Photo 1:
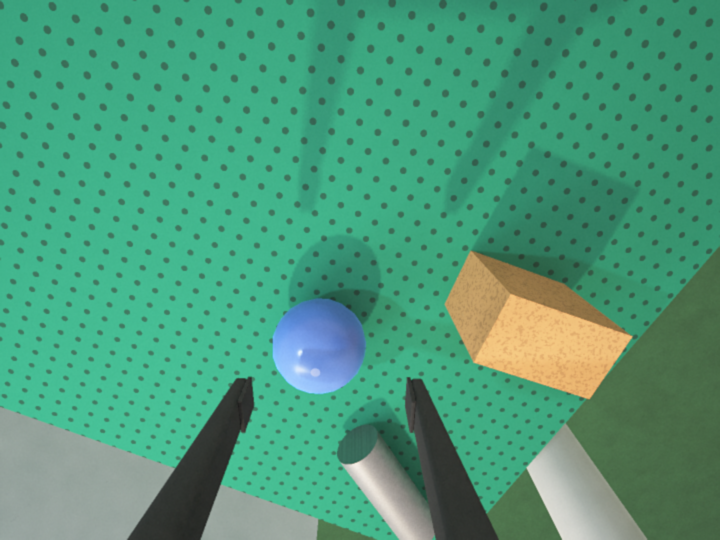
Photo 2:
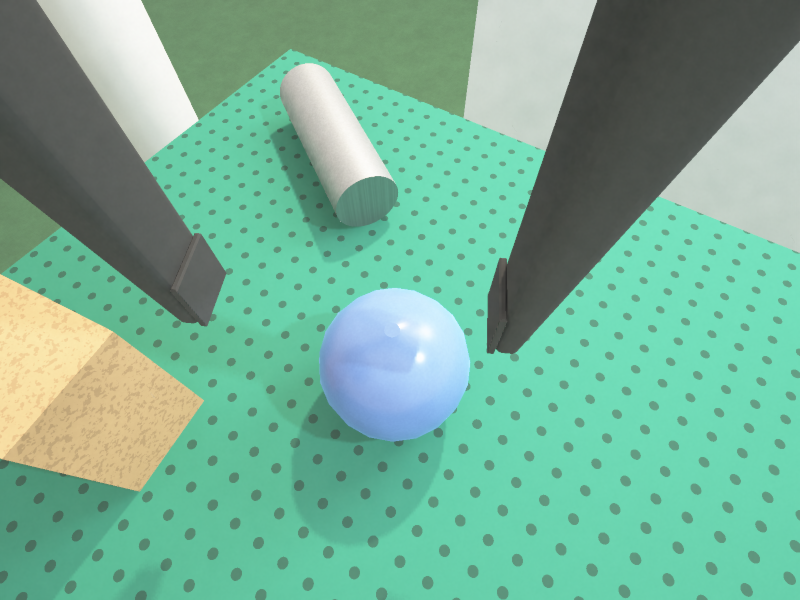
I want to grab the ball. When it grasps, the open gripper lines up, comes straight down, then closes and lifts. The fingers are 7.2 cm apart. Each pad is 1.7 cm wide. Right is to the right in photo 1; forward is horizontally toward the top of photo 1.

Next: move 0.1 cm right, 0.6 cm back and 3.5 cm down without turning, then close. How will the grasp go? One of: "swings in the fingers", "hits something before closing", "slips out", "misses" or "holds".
slips out
